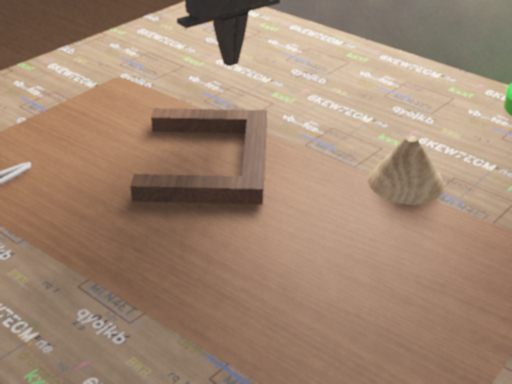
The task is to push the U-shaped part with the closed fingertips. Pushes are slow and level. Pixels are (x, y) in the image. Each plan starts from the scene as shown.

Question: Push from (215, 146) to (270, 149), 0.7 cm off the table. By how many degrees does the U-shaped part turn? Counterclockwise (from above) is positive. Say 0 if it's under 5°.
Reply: -10

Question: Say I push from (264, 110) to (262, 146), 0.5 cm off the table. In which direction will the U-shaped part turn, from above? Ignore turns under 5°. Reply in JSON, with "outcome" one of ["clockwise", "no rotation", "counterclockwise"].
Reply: {"outcome": "clockwise"}

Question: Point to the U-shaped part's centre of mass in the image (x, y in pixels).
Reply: (219, 152)

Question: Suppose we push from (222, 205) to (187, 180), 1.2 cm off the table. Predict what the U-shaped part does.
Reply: It slides, and turns clockwise by about 15° (seen from above).
